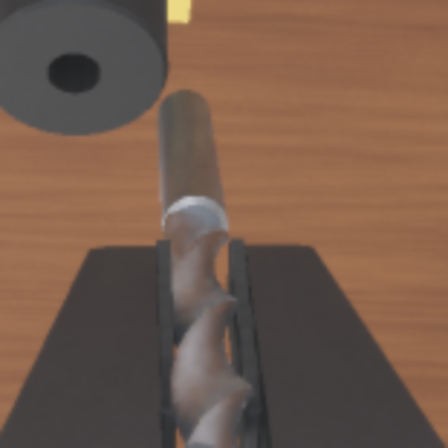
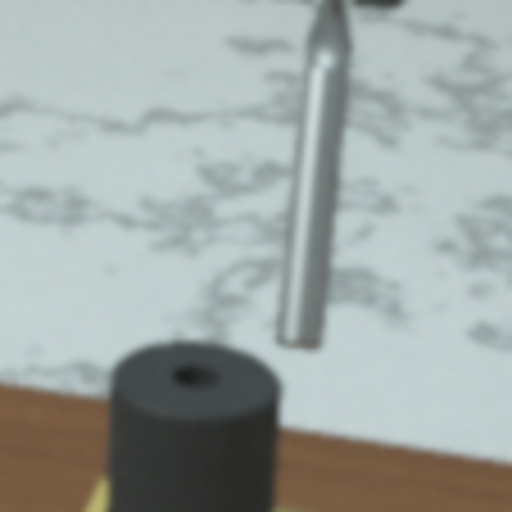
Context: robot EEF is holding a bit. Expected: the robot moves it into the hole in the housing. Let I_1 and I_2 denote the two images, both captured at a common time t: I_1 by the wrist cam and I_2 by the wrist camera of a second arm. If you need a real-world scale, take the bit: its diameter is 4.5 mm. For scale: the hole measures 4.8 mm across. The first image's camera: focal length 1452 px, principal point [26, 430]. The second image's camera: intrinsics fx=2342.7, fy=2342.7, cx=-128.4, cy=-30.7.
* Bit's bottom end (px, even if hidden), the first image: [183, 114]
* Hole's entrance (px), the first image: [74, 73]
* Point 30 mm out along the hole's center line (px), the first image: [62, 355]
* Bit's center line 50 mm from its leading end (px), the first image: [210, 379]
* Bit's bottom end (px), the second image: [298, 348]
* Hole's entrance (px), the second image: [196, 376]
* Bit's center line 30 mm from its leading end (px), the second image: [330, 37]
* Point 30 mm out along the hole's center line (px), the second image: [210, 83]
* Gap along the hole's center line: 4.5 mm
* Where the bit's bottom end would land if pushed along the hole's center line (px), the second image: [295, 391]
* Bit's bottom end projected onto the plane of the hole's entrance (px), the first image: [183, 76]

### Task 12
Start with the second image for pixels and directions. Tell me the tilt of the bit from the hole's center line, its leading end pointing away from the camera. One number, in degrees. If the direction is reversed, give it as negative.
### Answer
-29

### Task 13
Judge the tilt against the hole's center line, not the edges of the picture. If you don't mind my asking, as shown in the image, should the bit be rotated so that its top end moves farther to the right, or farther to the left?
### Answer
Its top end should move 3° farther to the left.

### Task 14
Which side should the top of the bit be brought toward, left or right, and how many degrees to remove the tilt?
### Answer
Left, 3°

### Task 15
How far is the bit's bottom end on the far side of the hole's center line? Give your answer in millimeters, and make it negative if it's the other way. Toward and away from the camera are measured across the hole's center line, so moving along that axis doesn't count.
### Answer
-1.3

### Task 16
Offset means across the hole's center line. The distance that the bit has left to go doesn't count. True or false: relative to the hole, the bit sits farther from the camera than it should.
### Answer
False
